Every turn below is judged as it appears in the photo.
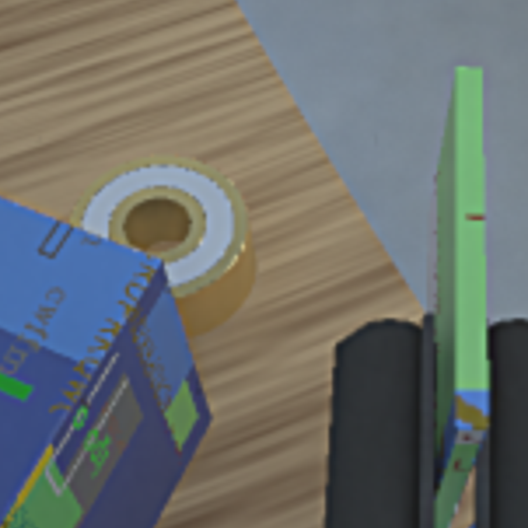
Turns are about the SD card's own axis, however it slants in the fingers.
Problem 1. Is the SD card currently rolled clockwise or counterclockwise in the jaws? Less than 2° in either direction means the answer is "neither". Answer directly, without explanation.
clockwise
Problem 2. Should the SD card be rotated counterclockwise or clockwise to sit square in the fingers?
counterclockwise
